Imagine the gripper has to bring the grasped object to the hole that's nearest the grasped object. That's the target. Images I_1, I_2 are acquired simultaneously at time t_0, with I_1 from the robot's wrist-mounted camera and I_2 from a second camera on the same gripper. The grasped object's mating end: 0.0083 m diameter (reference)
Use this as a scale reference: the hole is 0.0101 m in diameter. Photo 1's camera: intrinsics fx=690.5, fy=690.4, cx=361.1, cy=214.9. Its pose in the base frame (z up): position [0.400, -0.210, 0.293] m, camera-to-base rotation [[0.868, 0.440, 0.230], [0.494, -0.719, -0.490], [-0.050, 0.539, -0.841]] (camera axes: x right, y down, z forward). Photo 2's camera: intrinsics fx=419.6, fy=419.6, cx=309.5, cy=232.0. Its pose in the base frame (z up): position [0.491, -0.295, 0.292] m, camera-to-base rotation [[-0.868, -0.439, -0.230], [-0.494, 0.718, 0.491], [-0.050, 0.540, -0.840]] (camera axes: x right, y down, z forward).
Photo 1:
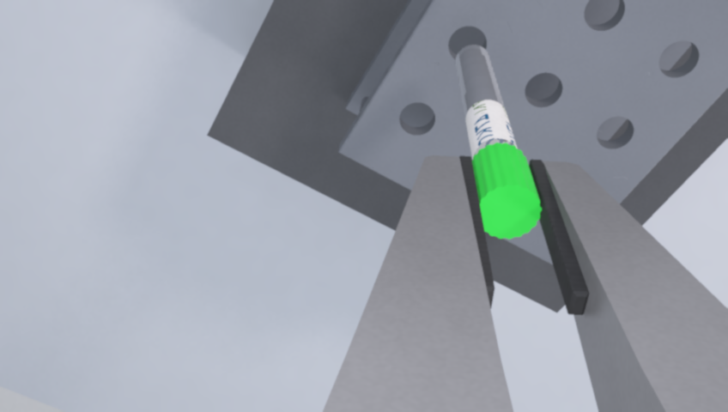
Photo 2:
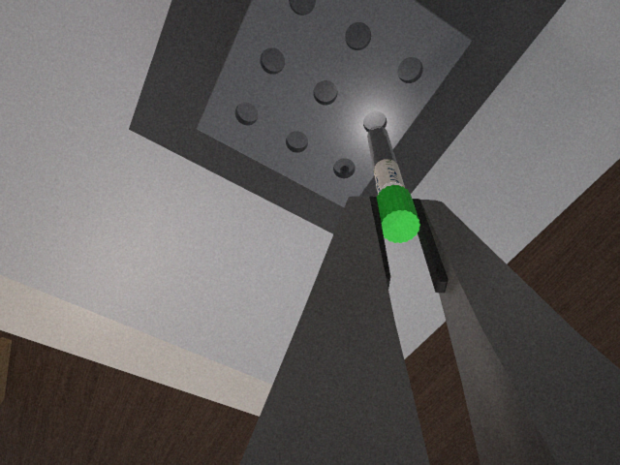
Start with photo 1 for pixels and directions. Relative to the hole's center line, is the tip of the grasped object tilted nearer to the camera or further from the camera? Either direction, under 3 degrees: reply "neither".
neither
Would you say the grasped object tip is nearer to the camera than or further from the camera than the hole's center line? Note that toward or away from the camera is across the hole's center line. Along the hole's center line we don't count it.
Nearer
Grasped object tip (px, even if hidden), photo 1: [472, 59]
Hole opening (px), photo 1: [467, 45]
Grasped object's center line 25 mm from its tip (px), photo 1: [481, 99]
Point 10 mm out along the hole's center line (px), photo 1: [470, 58]
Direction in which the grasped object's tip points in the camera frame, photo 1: [0.05, -0.54, 0.84]
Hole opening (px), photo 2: [375, 122]
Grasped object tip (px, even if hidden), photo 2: [377, 135]
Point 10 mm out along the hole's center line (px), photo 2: [376, 130]
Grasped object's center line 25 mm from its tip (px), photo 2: [383, 159]
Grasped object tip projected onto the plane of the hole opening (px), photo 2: [374, 124]
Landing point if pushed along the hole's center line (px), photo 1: [467, 42]
